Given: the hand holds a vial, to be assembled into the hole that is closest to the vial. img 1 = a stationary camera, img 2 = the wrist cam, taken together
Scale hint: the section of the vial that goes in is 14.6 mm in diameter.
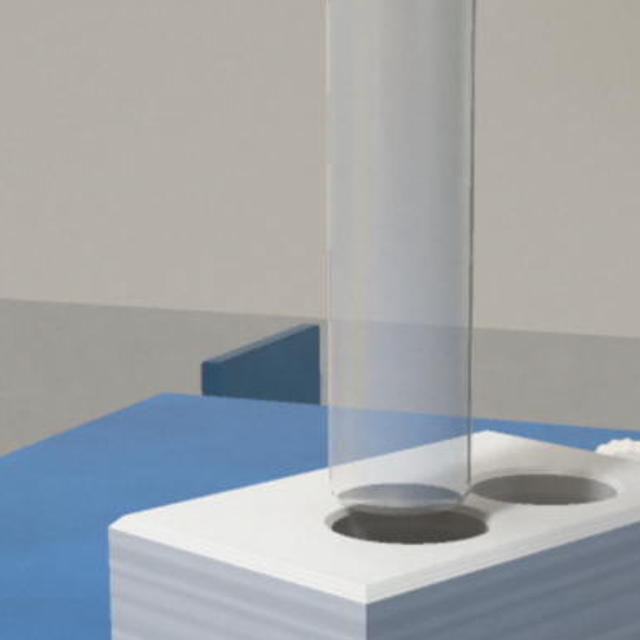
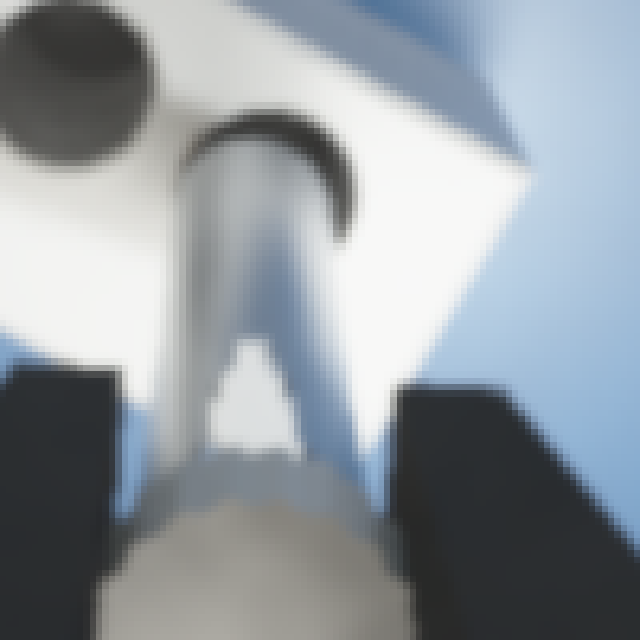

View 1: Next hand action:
Move the vial 1.1 mm right and 2.0 mm toward the camera. Then push it straight in.
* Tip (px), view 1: (399, 498)
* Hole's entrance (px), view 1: (409, 521)
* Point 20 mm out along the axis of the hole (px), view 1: (410, 328)
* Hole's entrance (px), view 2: (268, 195)
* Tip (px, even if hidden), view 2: (250, 215)
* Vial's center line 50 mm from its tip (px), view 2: (251, 353)
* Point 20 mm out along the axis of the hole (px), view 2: (270, 242)
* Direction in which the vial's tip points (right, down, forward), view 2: [0.00, -0.20, 0.98]
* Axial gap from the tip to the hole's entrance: 1.9 mm
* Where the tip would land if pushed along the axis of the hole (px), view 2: (250, 210)
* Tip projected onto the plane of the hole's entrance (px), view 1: (399, 516)
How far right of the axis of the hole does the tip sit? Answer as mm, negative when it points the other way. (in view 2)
-1.7
